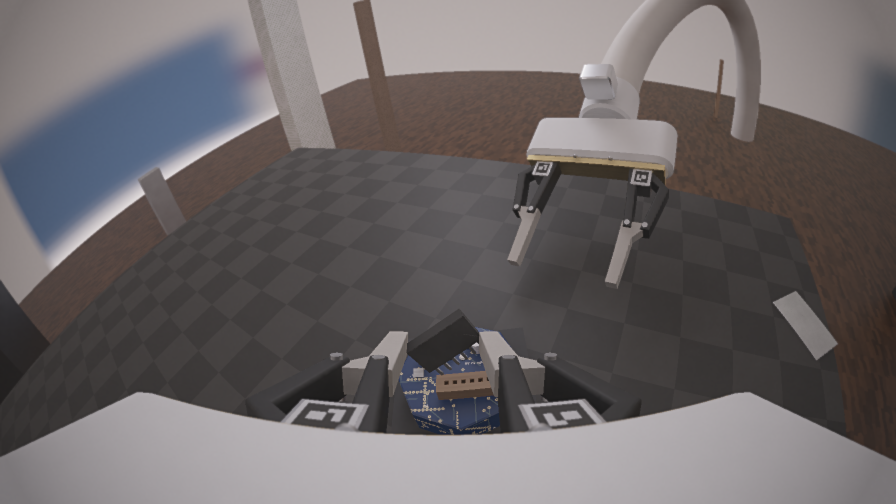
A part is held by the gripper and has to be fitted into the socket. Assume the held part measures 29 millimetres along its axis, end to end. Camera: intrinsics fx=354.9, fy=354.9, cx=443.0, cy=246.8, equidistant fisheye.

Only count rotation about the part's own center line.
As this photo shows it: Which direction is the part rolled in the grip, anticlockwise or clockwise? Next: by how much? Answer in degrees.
anticlockwise, 19°
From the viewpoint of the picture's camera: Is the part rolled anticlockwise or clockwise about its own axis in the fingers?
anticlockwise
